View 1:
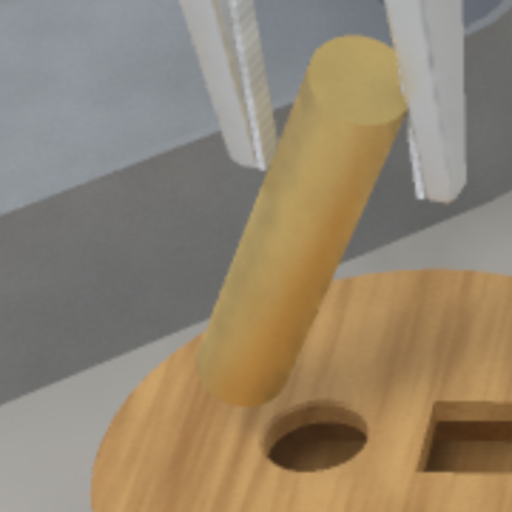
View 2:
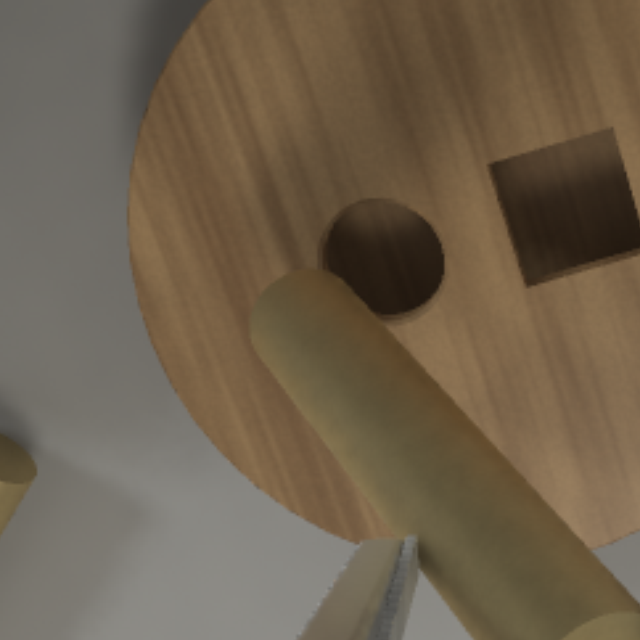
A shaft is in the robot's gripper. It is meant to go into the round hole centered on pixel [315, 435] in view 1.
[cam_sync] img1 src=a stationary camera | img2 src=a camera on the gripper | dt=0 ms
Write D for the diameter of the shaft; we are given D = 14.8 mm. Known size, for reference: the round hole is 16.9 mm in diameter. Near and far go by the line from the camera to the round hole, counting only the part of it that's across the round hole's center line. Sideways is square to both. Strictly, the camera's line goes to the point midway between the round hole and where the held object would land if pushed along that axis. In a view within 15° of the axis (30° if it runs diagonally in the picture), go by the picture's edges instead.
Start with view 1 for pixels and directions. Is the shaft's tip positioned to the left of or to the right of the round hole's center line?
left
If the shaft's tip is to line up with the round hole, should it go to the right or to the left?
right
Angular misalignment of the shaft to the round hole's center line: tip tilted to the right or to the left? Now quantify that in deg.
17° left
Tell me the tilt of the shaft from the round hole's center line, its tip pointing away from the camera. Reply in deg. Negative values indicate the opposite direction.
26
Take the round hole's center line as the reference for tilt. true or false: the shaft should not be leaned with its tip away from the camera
true
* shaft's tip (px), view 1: (242, 365)
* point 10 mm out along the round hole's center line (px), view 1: (307, 387)
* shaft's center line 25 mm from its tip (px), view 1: (275, 287)
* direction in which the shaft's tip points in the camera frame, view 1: [-0.34, 0.52, 0.78]
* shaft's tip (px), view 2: (304, 321)
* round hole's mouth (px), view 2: (382, 263)
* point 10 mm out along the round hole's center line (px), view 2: (373, 280)
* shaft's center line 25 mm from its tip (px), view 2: (375, 407)
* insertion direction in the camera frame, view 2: [0.00, -0.36, 0.93]
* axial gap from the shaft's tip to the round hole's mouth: 15.5 mm
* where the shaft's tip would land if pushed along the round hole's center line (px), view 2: (323, 292)
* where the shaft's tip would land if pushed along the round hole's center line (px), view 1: (257, 441)
